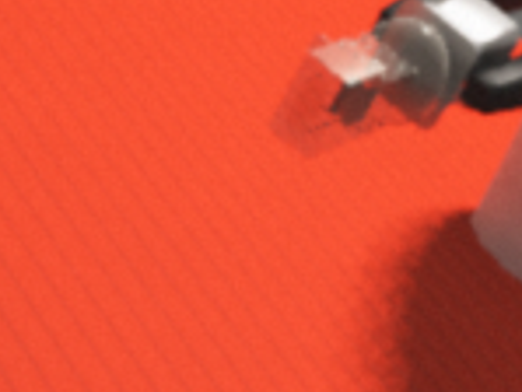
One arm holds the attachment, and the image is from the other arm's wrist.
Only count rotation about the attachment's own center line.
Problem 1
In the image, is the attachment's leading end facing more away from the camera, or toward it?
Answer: toward
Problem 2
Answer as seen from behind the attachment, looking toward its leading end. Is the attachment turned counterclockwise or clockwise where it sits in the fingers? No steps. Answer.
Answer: counterclockwise
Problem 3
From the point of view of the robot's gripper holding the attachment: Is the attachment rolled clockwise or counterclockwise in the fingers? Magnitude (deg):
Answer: counterclockwise, 4°
